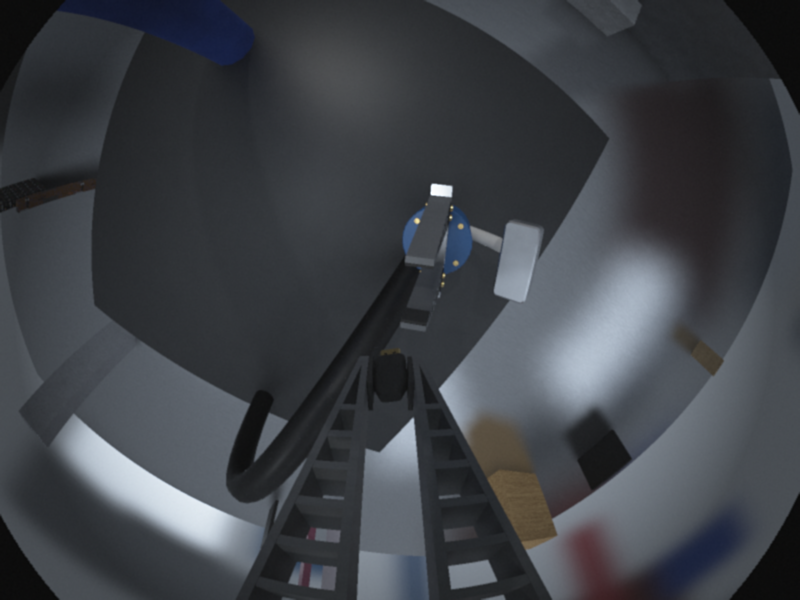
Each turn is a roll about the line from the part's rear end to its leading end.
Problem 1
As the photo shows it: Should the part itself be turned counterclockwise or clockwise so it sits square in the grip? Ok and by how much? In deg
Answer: 10 degrees clockwise

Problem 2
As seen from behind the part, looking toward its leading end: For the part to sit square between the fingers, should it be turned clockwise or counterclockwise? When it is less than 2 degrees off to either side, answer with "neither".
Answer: Clockwise

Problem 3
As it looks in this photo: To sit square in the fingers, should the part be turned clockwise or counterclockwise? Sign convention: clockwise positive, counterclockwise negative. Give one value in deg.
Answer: 10
